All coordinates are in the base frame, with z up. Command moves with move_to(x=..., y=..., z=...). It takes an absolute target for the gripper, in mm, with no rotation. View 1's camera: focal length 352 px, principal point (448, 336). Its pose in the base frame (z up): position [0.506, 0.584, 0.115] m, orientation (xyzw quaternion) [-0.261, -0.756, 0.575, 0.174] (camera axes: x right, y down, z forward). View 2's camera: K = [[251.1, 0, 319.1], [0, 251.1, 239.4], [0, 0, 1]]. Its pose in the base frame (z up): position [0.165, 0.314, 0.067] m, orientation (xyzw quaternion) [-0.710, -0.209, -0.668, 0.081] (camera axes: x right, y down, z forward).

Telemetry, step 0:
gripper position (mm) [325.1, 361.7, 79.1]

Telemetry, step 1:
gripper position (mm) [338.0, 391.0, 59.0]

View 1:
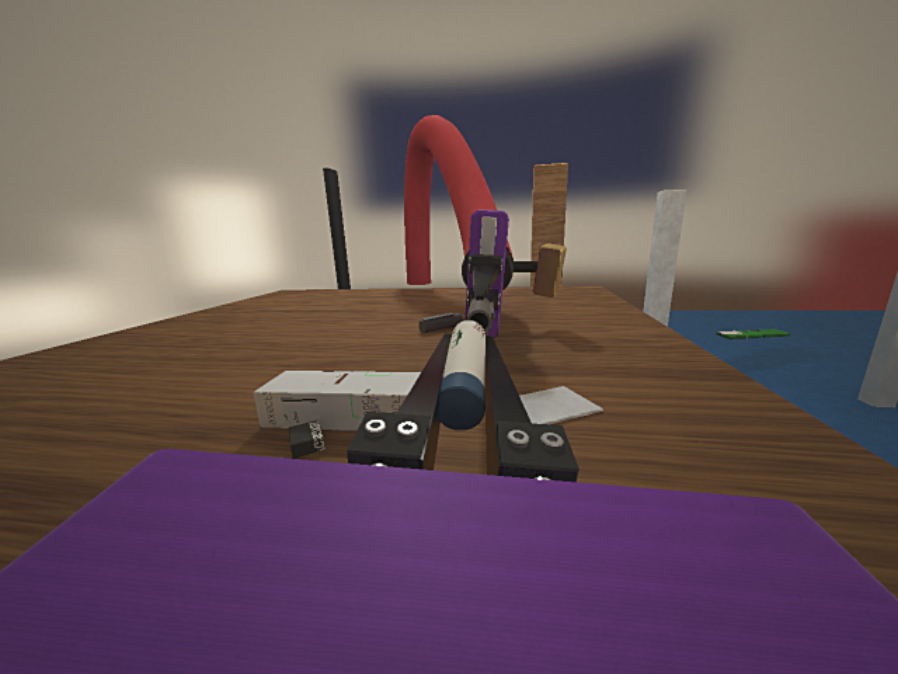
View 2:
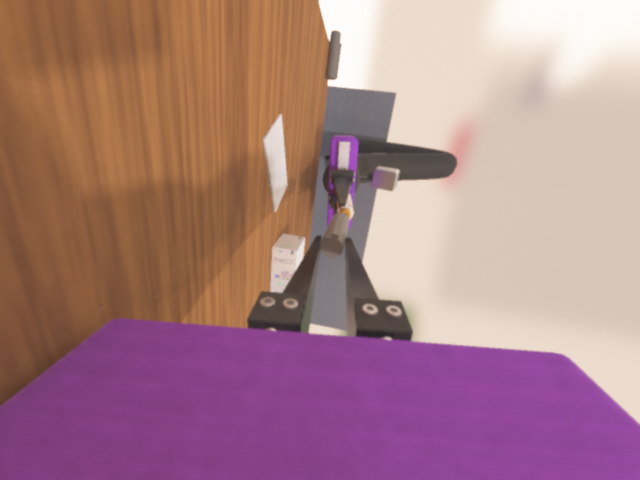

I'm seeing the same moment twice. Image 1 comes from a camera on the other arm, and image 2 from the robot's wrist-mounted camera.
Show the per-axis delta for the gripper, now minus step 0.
[12.9, 29.3, -20.1]
